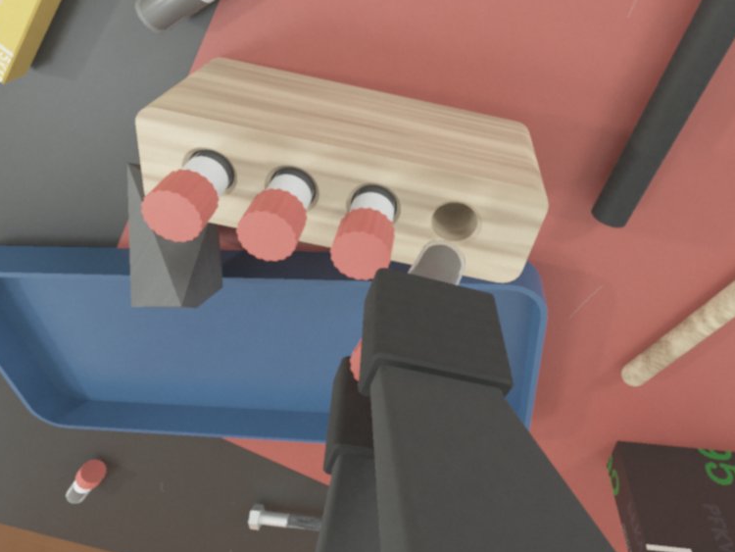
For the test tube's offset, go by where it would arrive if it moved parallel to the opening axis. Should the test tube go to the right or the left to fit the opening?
It should go to the right.

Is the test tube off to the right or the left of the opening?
It's off to the left.

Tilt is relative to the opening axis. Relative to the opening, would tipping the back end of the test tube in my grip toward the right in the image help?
Yes

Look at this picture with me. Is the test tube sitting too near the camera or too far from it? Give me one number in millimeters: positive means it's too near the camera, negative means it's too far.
+1.7 mm
